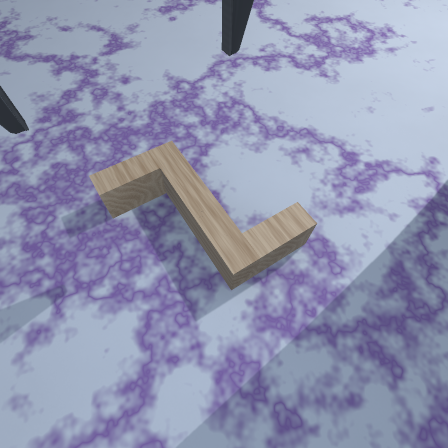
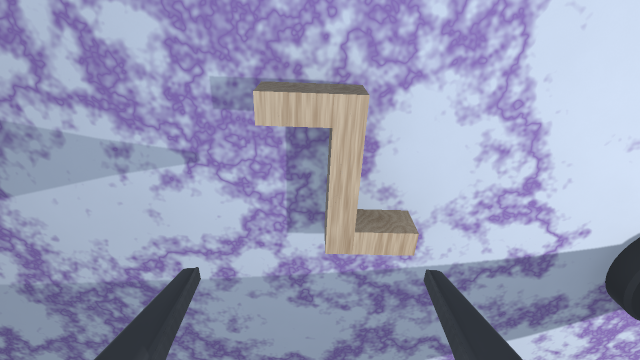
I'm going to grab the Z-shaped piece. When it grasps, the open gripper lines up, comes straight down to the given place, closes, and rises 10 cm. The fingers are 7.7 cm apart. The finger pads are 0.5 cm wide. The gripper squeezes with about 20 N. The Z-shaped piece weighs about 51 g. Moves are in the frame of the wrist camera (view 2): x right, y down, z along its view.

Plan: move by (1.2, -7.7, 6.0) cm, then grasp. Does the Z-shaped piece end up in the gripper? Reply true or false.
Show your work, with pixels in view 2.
Open fingertips: (266, 94) and (410, 96)
Their height above the table: 1.5 cm
Way in: a finger hits the Z-shaped piece at (262, 103).
Answer: false

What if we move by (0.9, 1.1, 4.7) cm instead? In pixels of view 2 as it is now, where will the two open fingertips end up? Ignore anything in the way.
(255, 267) and (411, 269)

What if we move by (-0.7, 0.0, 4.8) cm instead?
(222, 243) and (377, 245)

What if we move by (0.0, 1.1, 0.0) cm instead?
(200, 305) and (424, 307)

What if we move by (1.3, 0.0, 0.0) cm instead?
(237, 272) and (461, 274)

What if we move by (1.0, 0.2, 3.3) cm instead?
(251, 254) and (423, 255)

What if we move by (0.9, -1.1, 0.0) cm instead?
(227, 239) and (451, 242)
